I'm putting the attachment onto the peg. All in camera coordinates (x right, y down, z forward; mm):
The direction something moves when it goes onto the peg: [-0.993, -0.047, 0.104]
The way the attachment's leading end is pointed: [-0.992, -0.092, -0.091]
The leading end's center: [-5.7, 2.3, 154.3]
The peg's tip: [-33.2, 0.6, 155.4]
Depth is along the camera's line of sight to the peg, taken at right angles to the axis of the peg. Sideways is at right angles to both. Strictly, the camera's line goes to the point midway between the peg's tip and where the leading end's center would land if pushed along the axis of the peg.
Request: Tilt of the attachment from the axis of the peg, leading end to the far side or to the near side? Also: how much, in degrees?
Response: near side, 11.2°
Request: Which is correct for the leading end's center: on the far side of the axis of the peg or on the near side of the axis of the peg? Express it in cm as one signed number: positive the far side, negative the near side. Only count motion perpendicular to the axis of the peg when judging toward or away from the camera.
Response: 0.18
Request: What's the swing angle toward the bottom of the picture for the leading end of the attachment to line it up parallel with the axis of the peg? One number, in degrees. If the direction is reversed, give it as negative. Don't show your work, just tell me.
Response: 2.4
